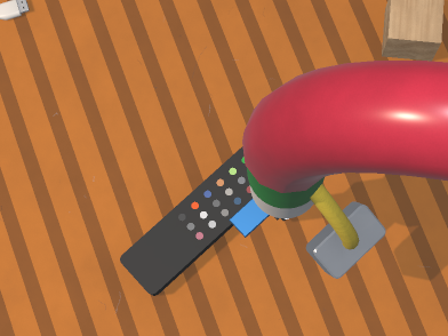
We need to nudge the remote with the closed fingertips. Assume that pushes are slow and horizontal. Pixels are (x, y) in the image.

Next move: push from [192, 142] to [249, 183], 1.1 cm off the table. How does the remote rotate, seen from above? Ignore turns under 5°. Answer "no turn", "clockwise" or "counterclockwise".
clockwise
